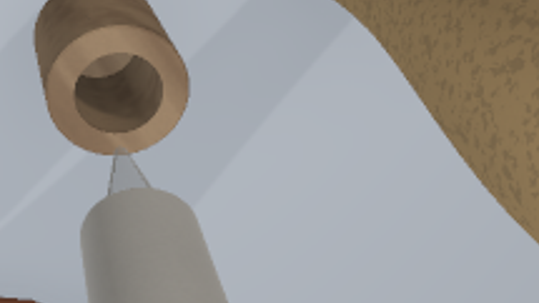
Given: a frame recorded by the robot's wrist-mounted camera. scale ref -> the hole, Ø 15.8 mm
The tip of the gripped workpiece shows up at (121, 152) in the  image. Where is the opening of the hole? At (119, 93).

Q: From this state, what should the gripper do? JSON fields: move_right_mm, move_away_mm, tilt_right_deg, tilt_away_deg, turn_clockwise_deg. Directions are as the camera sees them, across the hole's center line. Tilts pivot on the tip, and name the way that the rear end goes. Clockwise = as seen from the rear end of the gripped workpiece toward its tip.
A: {"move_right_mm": 3.3, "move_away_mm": -4.7, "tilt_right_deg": 4, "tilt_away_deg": 2, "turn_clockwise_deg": 0}
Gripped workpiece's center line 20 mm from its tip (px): (136, 219)
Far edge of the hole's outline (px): (133, 130)
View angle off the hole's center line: 28 deg
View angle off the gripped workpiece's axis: 30 deg
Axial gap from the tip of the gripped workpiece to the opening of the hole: 10.8 mm
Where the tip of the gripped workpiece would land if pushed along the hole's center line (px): (109, 122)
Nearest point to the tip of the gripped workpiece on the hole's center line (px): (130, 122)
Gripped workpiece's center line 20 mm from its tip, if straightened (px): (147, 220)
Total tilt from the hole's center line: 5 deg
